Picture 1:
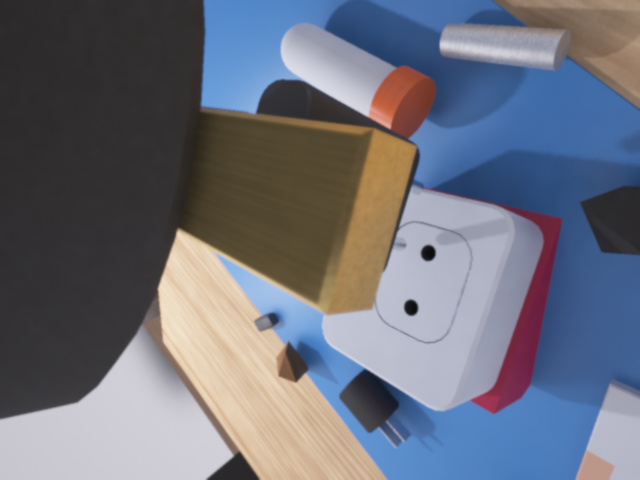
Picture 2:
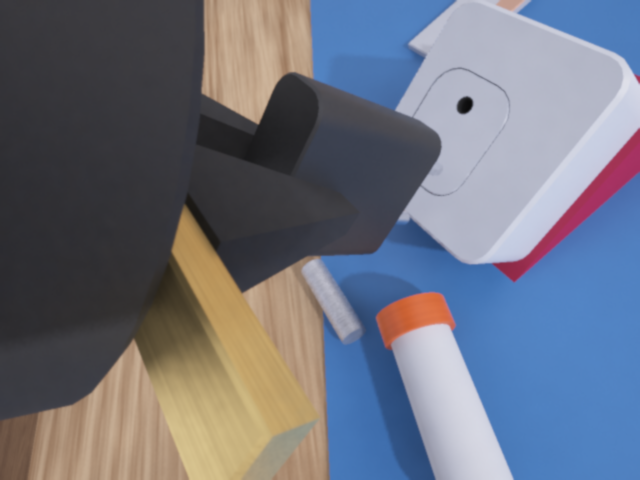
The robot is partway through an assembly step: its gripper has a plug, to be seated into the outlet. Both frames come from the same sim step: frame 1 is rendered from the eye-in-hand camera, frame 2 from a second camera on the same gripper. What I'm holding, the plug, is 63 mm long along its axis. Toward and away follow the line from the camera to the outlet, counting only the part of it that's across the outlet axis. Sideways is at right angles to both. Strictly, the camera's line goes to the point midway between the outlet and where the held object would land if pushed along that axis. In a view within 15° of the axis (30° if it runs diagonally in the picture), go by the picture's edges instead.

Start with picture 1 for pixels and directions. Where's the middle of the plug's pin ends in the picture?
(410,216)
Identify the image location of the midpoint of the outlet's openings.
(419,280)
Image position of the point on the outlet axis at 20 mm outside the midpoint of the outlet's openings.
(386,278)
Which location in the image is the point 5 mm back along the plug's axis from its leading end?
(402,214)
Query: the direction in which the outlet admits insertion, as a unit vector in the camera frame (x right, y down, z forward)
[0.67, 0.10, 0.74]
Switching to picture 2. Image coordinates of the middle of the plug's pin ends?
(420,194)
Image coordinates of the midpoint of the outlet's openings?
(446,132)
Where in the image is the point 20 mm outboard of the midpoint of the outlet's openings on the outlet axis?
(412,119)
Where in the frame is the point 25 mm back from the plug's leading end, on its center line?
(372,187)
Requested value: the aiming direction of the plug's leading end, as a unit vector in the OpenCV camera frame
[0.71, 0.00, 0.71]
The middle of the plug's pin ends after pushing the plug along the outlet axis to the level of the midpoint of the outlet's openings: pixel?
(428,195)
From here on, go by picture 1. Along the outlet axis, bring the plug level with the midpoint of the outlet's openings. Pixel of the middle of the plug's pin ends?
(417,218)
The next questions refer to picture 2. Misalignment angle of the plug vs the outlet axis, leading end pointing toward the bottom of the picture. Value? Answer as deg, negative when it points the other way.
0
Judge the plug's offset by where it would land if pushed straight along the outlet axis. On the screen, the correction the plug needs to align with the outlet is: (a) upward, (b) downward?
(a) upward
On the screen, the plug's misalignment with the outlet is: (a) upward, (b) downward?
(b) downward
